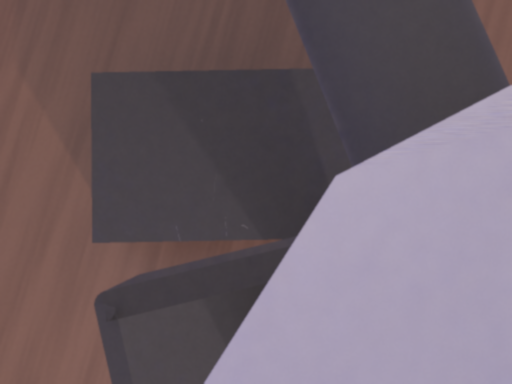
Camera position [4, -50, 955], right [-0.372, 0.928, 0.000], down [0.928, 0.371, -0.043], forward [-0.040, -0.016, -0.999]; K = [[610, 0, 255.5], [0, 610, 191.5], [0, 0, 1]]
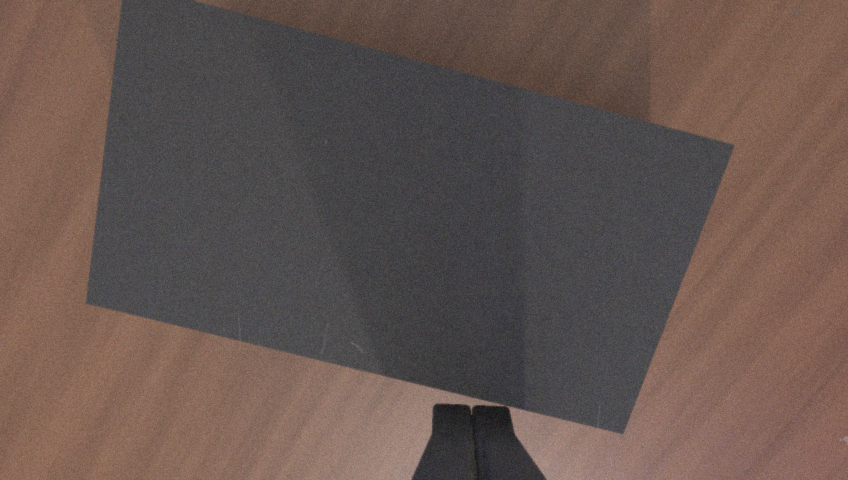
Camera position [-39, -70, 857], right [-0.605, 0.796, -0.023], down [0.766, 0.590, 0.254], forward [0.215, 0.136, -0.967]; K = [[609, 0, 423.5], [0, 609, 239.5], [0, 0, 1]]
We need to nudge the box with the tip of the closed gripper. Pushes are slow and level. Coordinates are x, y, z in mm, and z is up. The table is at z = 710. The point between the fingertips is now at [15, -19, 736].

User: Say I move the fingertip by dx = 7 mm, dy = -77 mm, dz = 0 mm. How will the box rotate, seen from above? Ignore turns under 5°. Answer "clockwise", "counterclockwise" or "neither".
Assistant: clockwise
